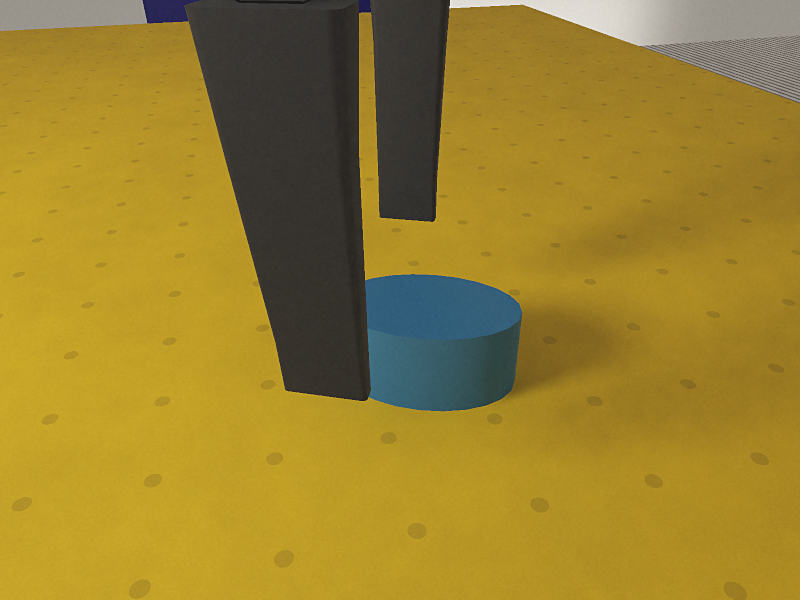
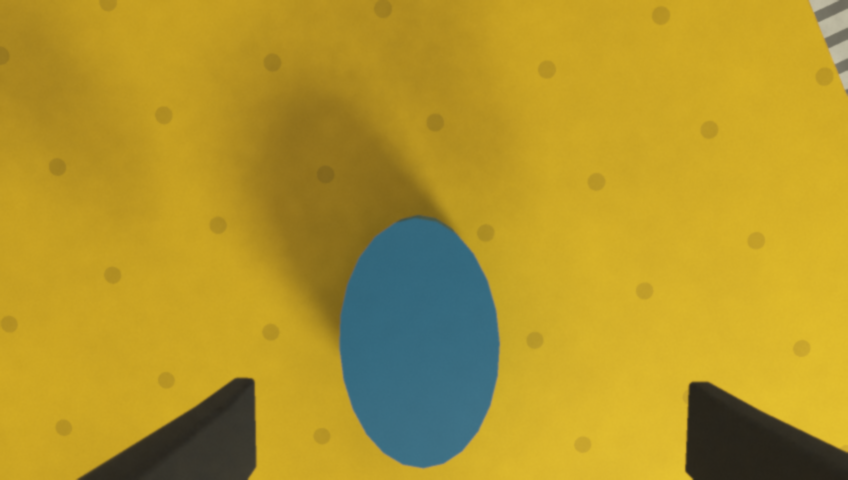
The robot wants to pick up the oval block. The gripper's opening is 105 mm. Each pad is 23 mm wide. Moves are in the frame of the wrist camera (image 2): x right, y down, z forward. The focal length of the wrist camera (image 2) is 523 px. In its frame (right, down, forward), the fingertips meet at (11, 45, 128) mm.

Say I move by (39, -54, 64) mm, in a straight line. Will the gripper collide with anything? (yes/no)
yes

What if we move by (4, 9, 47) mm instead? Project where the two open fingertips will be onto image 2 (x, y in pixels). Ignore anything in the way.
(312, 401) and (628, 404)

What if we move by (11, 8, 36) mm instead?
(328, 407) and (664, 410)

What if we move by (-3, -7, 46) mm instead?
(290, 355) and (608, 357)

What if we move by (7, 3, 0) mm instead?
(282, 434) and (713, 438)

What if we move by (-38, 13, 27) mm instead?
(155, 437) and (510, 441)
